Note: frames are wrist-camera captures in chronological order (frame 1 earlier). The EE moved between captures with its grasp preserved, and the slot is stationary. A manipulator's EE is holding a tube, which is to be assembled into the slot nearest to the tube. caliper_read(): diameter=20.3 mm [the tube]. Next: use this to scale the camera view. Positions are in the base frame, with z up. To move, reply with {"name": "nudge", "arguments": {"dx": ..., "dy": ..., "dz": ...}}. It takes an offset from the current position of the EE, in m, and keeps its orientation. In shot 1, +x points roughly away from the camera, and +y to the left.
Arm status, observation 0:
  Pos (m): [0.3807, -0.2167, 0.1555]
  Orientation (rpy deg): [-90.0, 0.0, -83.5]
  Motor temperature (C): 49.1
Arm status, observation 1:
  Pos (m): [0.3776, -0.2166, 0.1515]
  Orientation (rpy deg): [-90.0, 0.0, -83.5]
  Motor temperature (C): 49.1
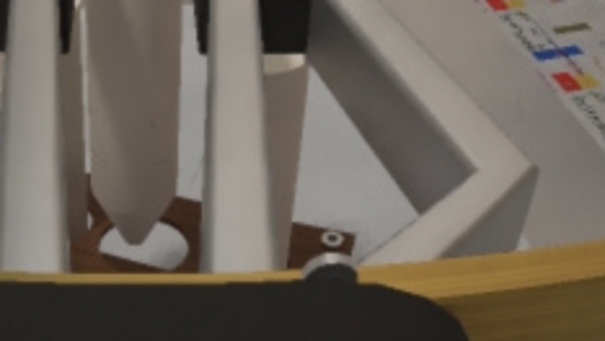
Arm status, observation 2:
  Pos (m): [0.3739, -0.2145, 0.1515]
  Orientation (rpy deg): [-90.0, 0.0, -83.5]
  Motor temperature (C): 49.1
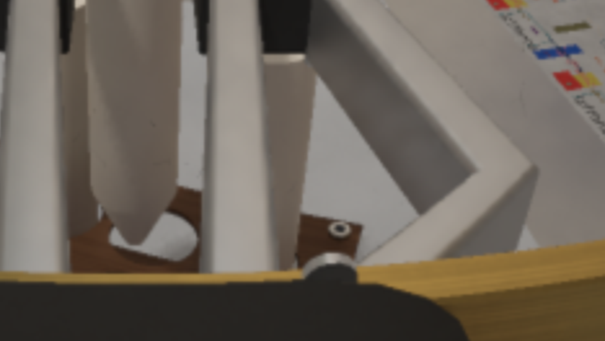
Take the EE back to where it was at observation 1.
{"name": "nudge", "arguments": {"dx": 0.0037, "dy": -0.0021, "dz": 0.0000}}

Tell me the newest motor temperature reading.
49.1 C
